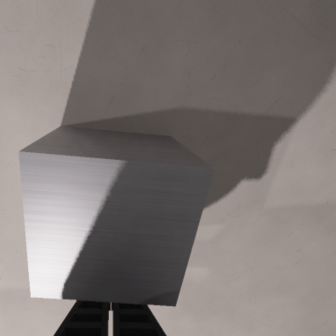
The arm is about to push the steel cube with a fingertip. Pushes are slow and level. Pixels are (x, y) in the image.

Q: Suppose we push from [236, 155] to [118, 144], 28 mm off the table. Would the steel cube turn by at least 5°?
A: Yes
